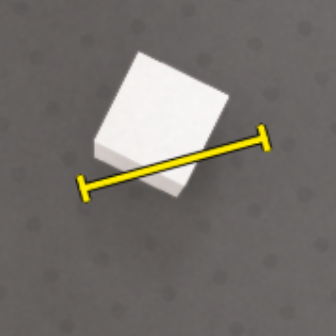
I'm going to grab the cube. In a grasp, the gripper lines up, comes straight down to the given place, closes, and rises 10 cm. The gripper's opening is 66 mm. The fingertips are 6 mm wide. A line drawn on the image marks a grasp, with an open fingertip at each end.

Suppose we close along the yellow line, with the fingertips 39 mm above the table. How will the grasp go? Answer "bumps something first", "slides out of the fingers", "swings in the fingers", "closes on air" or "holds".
closes on air
